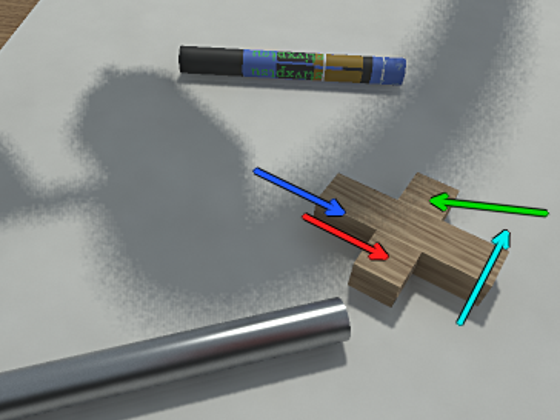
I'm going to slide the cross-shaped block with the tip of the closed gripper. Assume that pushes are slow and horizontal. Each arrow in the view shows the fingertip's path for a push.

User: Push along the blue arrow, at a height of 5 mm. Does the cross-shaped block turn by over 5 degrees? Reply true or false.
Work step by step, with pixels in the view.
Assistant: The push goes from (256, 170) to (341, 212).
In the view, it goes mostly right.
The center of mass is at (404, 236). Projected to the push's height, it's at (402, 241).
The push's line passes through the center of mass.
Pushing right, through the center of mass, slides it with almost no turn.
Answer: false
